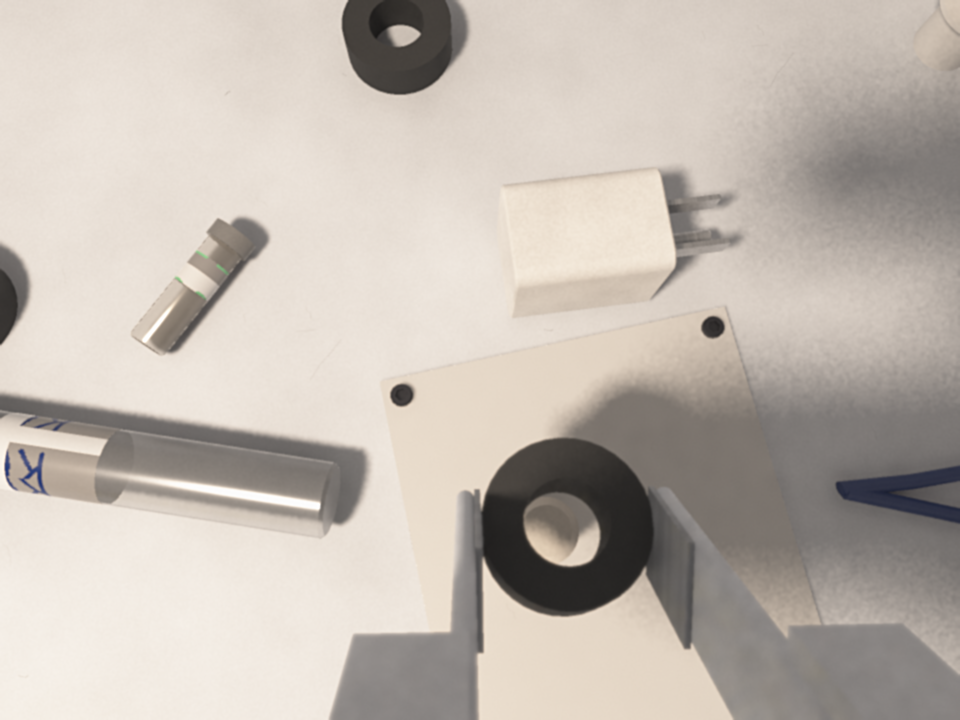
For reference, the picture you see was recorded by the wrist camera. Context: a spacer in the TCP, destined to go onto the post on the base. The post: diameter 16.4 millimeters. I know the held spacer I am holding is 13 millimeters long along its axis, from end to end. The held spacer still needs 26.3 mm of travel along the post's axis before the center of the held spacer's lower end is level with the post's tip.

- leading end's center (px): (559, 532)
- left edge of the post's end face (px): (521, 530)
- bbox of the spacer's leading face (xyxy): [479, 455, 638, 616]
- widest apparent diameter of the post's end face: 52 px
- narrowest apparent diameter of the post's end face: 50 px
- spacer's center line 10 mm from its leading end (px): (565, 523)
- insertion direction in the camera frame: [-0.01, 0.21, 0.98]
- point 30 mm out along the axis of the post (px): (561, 532)
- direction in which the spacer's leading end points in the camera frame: [-0.03, 0.38, 0.92]
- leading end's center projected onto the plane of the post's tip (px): (546, 531)

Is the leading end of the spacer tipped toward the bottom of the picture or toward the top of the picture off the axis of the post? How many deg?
down, 10°

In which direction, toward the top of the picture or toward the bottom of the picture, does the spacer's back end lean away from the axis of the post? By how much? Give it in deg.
up, 10°
